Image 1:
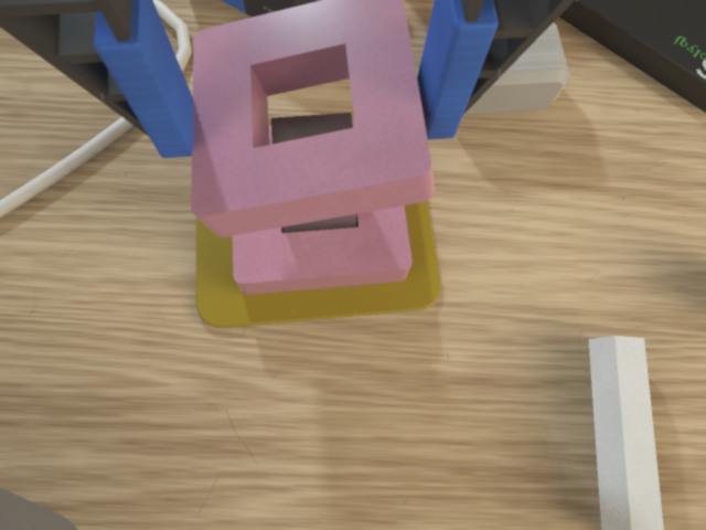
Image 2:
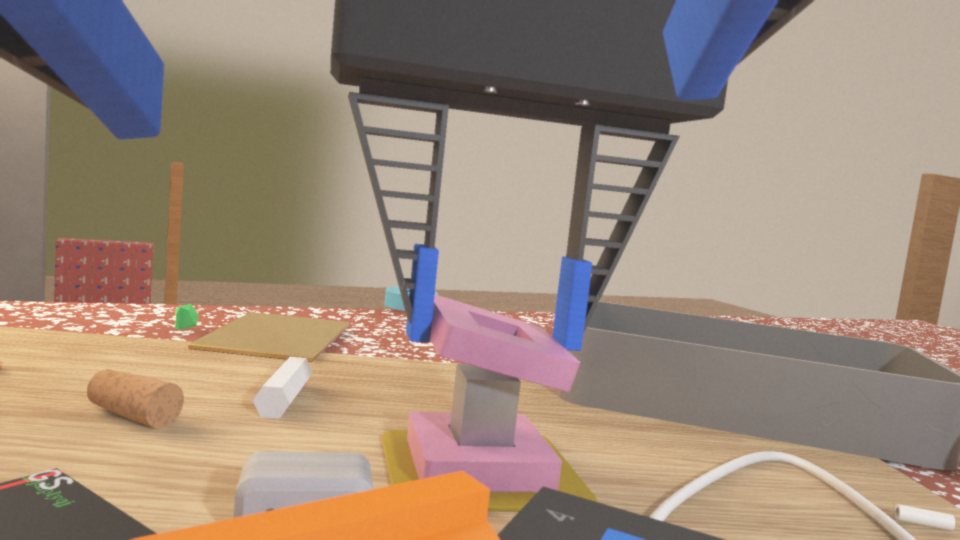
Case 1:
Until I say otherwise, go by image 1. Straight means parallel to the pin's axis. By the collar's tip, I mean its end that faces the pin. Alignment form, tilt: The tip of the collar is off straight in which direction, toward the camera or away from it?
The tip is off straight by 2° toward the camera.
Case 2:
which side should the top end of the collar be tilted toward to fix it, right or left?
right
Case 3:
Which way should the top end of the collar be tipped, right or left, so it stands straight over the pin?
It should be tipped right.
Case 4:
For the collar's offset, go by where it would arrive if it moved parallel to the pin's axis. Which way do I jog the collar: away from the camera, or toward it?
toward
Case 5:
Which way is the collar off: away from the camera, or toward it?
away
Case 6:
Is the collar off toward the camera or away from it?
away
